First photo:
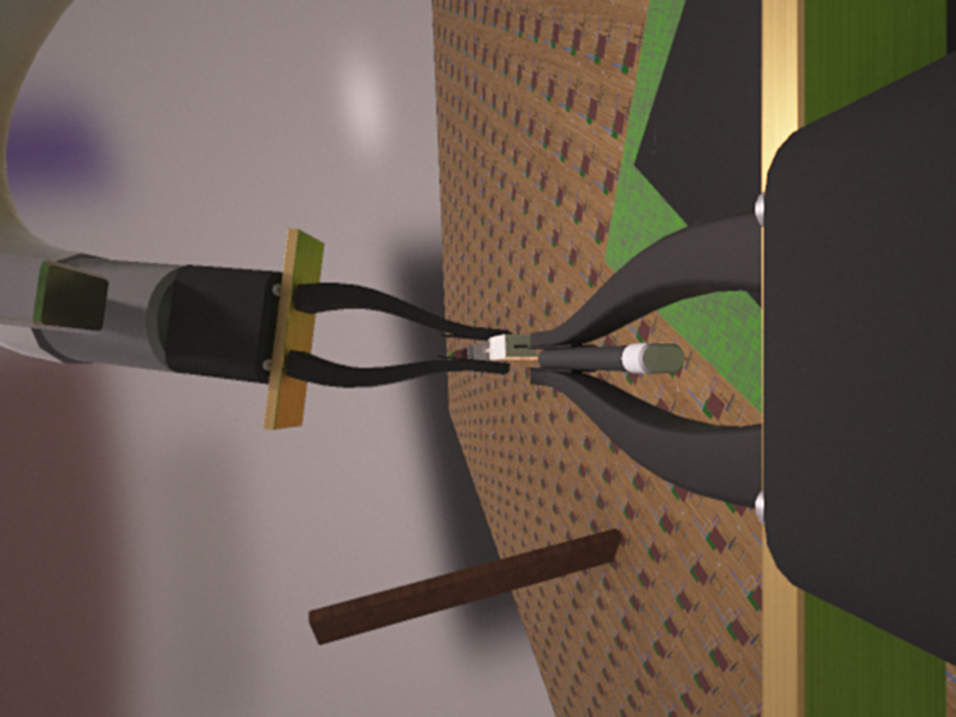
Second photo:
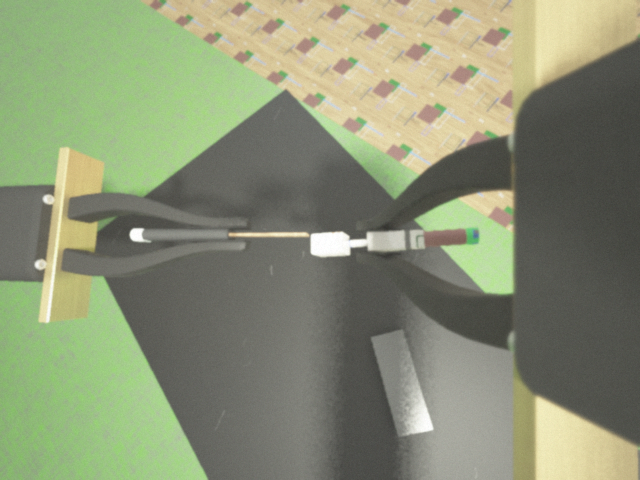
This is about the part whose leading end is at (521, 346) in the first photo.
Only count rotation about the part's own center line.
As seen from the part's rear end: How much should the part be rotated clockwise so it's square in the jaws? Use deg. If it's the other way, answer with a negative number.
-8
